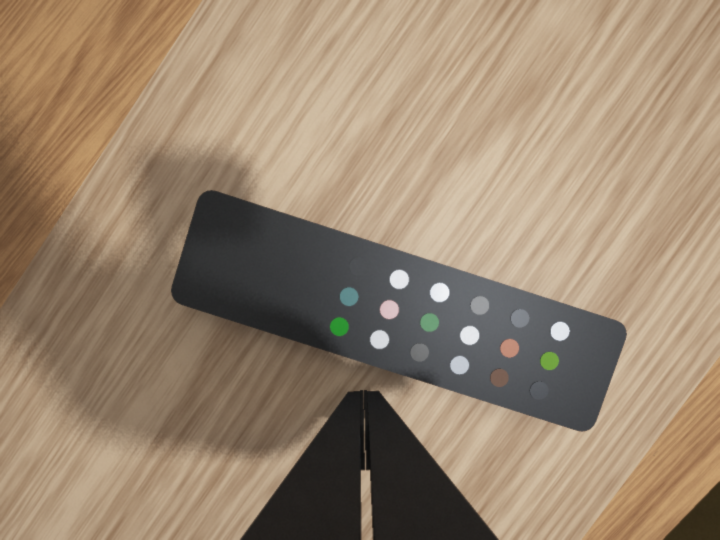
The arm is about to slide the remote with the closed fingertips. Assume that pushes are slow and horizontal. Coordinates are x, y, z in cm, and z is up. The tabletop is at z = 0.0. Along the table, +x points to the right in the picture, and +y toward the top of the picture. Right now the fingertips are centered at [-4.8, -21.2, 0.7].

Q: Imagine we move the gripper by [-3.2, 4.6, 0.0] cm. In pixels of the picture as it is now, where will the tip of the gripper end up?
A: [286, 297]

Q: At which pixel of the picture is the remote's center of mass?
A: [396, 309]

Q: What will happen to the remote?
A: It slides, and turns clockwise by about 15° (seen from above).
